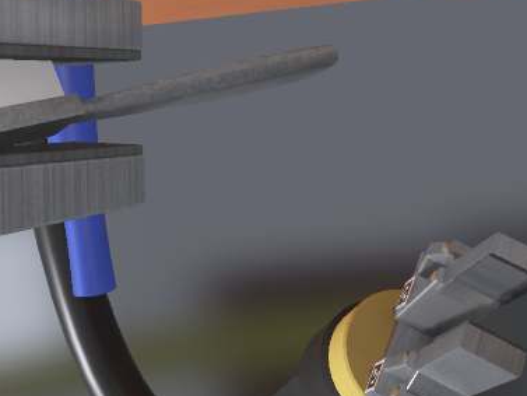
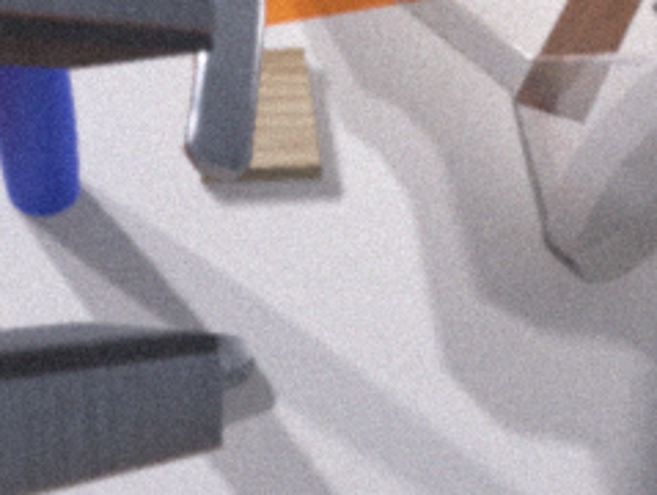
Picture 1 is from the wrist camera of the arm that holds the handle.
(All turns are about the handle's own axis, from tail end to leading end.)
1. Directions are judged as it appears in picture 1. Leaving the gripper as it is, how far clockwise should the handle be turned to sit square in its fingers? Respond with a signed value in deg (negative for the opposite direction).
22
